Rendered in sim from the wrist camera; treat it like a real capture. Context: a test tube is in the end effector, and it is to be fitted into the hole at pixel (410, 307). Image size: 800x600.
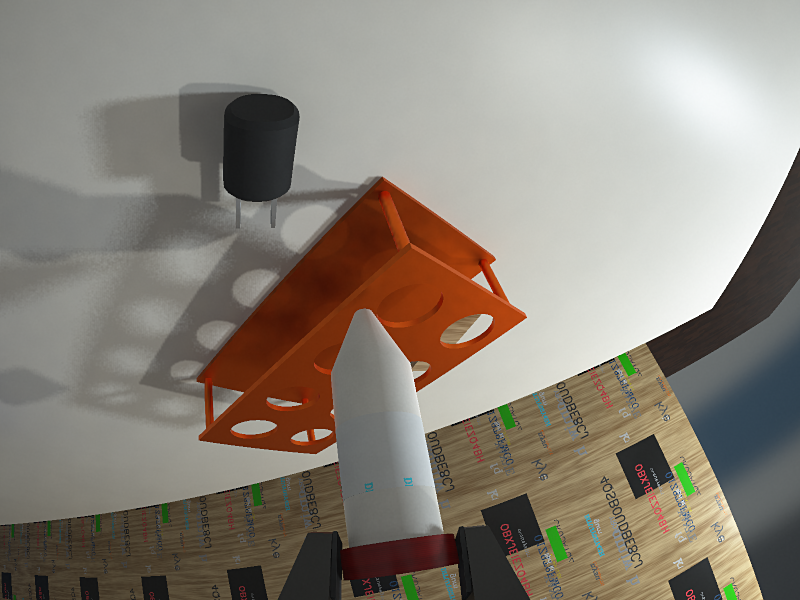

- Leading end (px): (363, 314)
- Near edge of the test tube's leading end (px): (361, 309)
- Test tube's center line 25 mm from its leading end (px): (371, 377)
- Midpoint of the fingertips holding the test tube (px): (398, 536)
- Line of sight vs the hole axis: 55°
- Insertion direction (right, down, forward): [-0.26, -0.77, 0.59]
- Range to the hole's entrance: 15.9 cm
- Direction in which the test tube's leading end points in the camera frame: [-0.16, -0.78, 0.60]
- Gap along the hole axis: 5.3 mm
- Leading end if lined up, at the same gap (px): (414, 317)
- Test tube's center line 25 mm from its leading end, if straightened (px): (380, 376)
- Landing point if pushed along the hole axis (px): (360, 302)

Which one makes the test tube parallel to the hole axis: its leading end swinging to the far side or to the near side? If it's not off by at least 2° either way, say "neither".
neither

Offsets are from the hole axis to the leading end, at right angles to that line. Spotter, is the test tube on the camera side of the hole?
Yes

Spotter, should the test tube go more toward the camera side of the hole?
No

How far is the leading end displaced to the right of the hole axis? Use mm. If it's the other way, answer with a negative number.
-17.2

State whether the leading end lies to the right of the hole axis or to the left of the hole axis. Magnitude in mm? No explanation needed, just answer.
Left, 17.2 mm

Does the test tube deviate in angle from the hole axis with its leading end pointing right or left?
Right
